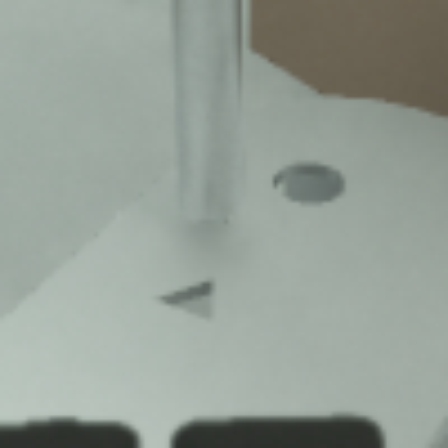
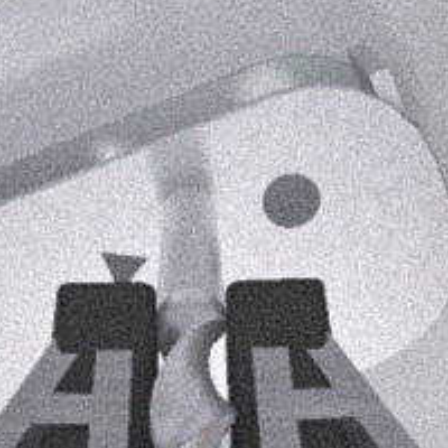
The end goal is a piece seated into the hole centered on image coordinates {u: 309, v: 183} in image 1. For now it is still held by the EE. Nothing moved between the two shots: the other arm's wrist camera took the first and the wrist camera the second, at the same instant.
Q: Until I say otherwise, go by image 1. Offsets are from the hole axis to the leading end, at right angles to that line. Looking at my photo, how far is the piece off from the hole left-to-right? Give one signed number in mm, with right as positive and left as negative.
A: -11.5 mm
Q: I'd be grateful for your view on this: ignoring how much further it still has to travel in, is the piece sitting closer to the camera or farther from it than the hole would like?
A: closer
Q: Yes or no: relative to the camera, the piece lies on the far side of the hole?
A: No
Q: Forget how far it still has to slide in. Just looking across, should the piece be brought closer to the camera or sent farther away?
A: farther away
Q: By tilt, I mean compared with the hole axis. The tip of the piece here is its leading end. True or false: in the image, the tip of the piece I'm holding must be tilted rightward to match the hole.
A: False
